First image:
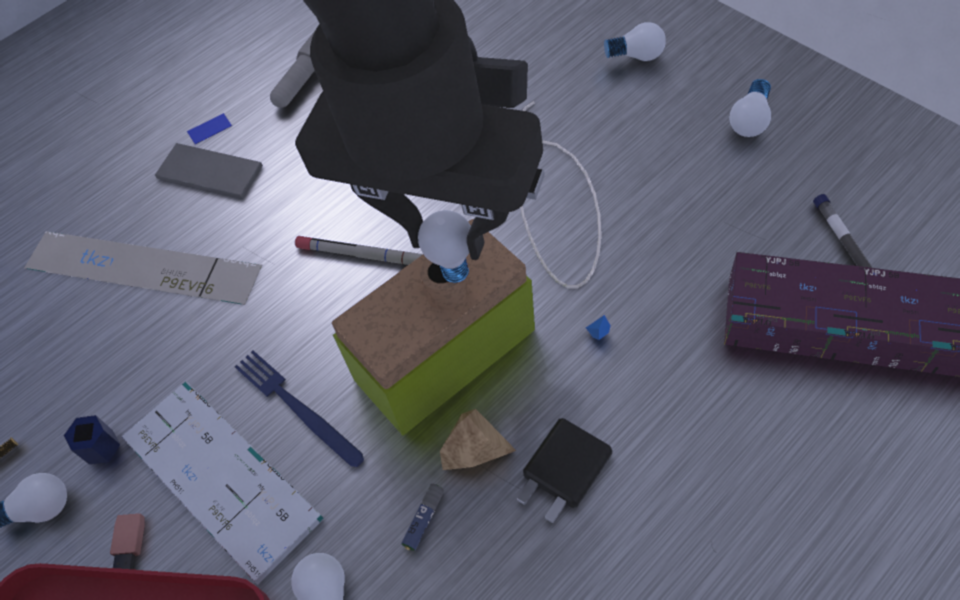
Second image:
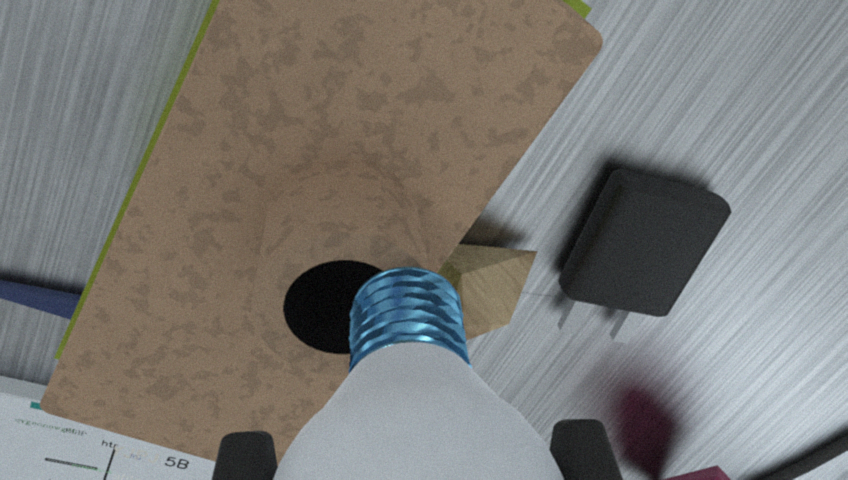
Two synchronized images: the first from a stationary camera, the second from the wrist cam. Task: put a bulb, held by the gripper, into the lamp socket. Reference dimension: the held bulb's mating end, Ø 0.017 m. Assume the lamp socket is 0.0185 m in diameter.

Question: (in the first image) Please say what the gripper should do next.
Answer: Tilt the bulb's rear end 2.9° right, pivoting on its leading end. Shift the bulb 8.6 mm left and 4.0 mm to the far side. Then guide it straight in.
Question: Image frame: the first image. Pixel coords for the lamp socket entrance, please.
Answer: (441, 271)
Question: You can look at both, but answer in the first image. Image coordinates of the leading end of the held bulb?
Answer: (456, 272)
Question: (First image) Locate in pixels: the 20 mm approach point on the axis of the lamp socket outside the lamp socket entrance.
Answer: (437, 253)
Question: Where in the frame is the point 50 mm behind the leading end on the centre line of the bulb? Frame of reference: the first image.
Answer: (442, 224)
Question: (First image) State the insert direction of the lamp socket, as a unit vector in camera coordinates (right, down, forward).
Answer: [0.08, 0.52, 0.85]
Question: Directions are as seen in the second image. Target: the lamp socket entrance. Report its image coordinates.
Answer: (344, 309)
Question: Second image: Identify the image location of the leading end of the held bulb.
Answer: (406, 307)
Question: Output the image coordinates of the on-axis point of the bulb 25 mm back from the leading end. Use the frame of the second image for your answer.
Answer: (413, 438)
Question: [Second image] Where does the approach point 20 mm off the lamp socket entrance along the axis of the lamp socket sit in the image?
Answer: (345, 406)
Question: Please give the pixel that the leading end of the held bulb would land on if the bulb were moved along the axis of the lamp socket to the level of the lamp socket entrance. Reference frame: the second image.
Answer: (405, 301)
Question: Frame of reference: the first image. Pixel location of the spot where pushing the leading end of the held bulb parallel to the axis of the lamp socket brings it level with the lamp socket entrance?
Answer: (456, 273)
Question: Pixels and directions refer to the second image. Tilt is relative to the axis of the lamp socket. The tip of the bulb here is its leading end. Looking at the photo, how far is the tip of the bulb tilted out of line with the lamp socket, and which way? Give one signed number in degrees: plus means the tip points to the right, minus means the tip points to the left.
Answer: 2.7°
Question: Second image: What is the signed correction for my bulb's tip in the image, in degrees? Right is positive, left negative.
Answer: -2.7°
